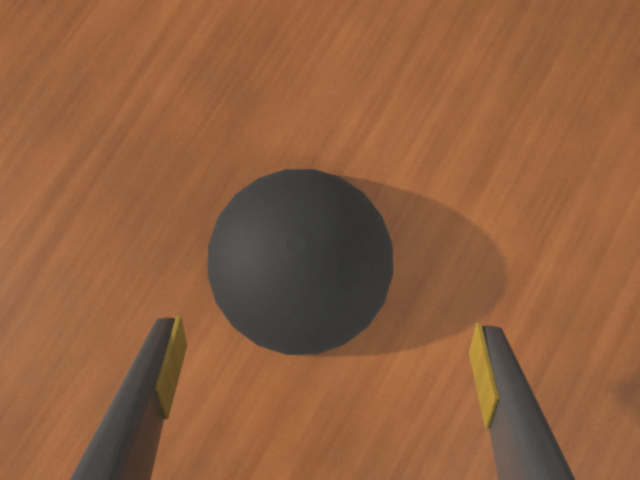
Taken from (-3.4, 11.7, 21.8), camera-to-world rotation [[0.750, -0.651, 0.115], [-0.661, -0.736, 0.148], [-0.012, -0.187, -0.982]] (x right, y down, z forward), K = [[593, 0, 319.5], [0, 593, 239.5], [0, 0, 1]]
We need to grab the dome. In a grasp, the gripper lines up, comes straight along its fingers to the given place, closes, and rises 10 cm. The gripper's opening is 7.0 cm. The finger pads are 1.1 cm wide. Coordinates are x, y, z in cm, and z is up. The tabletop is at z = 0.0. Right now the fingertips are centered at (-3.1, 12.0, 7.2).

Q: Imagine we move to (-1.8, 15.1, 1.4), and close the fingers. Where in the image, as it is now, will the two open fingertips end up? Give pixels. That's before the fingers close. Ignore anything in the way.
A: (198, 244) and (397, 248)

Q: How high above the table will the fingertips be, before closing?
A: 1.4 cm

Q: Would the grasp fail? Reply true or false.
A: false

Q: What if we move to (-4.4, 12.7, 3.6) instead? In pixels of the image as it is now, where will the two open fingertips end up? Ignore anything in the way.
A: (166, 343) and (397, 349)

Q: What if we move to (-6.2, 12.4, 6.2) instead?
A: (92, 398) and (365, 406)

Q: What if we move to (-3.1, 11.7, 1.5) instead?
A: (229, 342) and (436, 348)

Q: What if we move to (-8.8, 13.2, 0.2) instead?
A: (86, 418) and (284, 423)

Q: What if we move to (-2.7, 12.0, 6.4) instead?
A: (207, 319) and (477, 326)

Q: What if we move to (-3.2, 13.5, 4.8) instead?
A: (171, 296) and (415, 302)

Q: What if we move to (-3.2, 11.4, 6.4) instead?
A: (207, 351) and (482, 358)
